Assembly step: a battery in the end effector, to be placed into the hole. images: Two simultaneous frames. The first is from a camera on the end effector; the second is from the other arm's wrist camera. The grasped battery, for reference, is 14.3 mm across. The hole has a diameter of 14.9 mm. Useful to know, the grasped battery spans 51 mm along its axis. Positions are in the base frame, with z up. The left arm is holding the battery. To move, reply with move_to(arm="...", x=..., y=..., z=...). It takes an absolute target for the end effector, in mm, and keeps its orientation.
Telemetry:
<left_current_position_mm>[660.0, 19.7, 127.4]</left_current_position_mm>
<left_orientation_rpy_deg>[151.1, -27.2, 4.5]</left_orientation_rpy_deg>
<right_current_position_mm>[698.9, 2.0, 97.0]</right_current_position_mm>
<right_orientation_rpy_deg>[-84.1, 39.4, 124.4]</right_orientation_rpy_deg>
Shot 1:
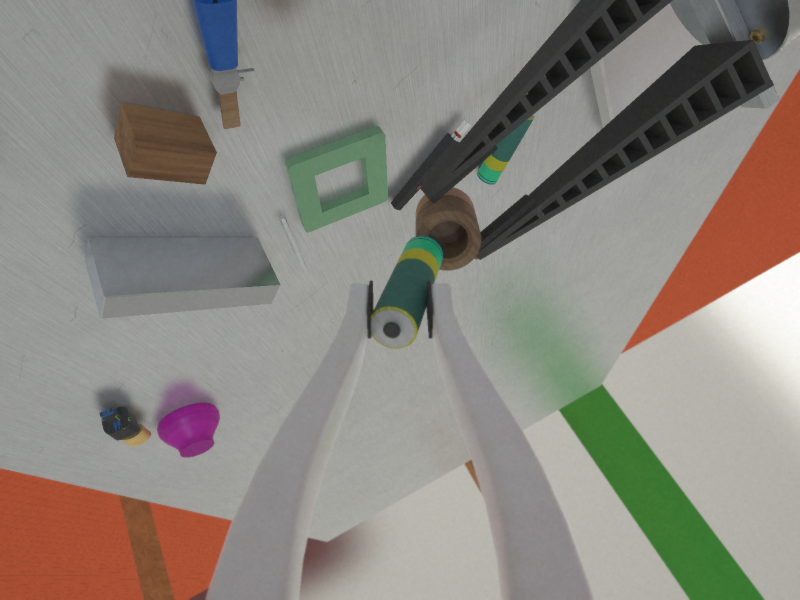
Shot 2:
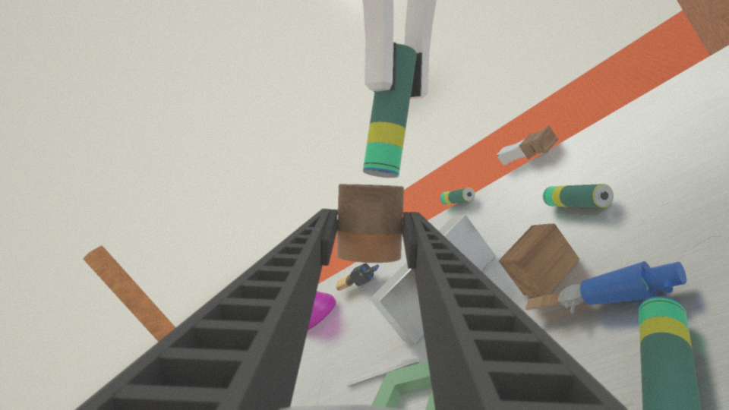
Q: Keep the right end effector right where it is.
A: move_to(arm="right", x=698.9, y=2.0, z=97.0)
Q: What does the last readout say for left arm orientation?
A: [151.1, -27.2, 4.5]
